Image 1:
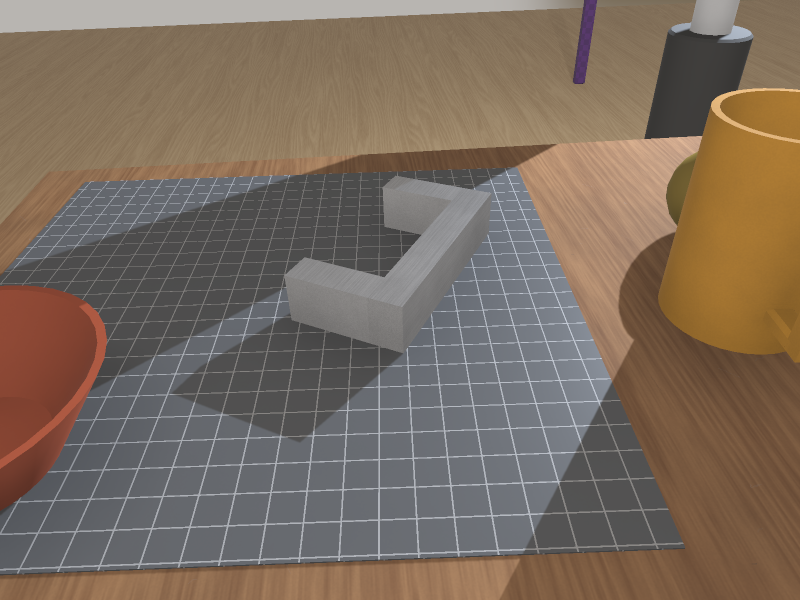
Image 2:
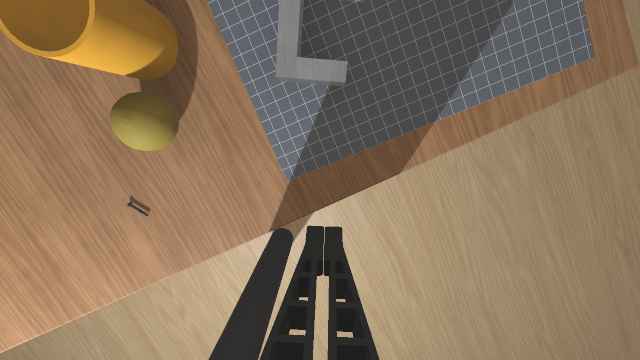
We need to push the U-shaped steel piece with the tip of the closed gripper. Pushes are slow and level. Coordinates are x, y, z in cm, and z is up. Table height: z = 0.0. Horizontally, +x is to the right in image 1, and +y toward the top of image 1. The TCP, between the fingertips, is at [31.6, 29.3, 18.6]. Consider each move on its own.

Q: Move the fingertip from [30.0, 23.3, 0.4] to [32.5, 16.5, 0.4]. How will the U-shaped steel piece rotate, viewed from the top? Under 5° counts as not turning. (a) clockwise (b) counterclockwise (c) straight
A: a

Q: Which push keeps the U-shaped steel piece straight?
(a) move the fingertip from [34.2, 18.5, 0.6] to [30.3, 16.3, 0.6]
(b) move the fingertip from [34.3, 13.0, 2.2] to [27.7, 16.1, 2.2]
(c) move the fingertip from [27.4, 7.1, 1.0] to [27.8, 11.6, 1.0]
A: (c)

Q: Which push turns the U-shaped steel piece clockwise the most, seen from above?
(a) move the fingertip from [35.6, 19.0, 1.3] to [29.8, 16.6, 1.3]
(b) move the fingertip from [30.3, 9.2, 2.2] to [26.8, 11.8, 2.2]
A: (b)

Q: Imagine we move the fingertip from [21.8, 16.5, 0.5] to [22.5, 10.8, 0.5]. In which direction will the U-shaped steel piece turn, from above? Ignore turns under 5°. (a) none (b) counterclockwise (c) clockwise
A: b

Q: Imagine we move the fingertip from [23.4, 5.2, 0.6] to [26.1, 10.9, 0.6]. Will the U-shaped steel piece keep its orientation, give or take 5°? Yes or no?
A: Yes

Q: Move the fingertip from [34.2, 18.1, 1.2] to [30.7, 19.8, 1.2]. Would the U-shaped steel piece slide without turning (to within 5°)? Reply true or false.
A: false

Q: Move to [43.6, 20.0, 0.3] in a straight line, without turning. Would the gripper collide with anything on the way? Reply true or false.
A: true
